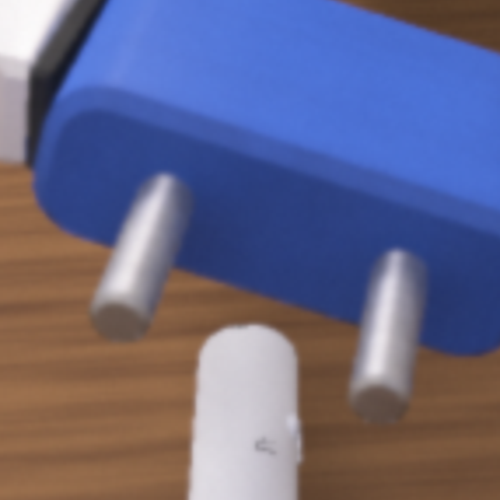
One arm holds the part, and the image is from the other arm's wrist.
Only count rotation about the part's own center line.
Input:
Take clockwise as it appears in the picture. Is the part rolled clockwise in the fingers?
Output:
yes

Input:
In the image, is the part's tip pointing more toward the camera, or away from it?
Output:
toward

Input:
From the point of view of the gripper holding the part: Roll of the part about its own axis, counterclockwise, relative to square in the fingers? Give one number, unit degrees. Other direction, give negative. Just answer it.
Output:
+9.6

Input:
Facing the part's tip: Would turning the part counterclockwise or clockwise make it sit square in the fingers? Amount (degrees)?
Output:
counterclockwise, 9.6 deg
